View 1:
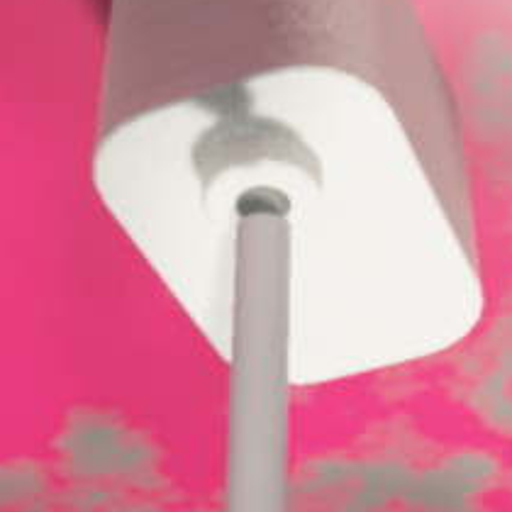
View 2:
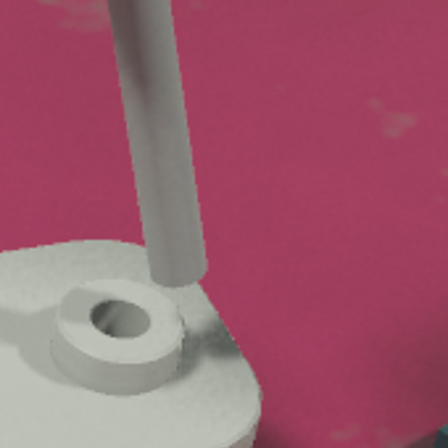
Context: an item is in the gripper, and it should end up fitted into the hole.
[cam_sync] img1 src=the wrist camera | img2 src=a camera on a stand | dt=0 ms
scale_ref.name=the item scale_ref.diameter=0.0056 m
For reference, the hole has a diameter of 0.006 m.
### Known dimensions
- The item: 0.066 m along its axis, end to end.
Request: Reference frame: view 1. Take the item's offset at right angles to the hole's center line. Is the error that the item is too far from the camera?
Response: No
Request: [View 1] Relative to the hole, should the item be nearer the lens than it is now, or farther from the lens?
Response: Farther
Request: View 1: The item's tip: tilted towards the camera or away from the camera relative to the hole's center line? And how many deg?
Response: towards, 15.9 deg
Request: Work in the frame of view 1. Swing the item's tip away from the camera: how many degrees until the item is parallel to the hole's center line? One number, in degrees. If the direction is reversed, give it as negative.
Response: +15.9
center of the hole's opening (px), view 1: [262, 206]
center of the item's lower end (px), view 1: [264, 226]
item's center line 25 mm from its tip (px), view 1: [257, 464]
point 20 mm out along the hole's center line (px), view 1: [261, 354]
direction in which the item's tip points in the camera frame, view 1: [0.03, -0.92, 0.40]
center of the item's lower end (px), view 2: [178, 270]
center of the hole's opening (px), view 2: [120, 318]
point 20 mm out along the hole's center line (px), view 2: [152, 161]
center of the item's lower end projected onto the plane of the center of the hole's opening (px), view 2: [166, 324]
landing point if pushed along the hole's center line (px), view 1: [264, 175]
